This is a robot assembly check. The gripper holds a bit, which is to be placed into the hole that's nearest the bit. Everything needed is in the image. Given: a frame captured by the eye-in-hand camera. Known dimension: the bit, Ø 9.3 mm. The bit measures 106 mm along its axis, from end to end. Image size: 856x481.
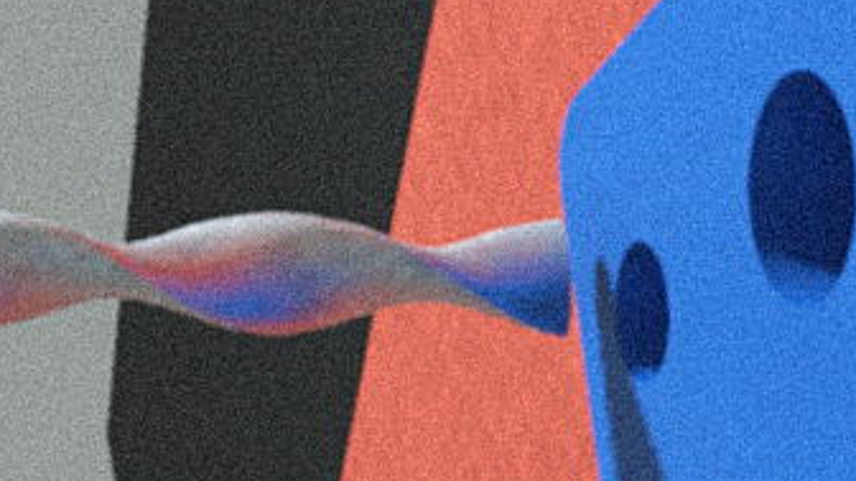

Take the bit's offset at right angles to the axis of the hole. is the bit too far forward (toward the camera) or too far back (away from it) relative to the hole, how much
too far back, 8.3 mm
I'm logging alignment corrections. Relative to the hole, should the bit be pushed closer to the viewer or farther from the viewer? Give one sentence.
It should be pushed closer to the viewer.
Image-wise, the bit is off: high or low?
High
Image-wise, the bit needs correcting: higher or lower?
Lower
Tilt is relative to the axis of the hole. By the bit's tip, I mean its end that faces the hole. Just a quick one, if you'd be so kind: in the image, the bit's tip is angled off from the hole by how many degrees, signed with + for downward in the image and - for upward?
+2.6°
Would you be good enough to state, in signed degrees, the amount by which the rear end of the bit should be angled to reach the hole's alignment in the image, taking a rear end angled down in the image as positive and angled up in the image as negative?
+2.6°
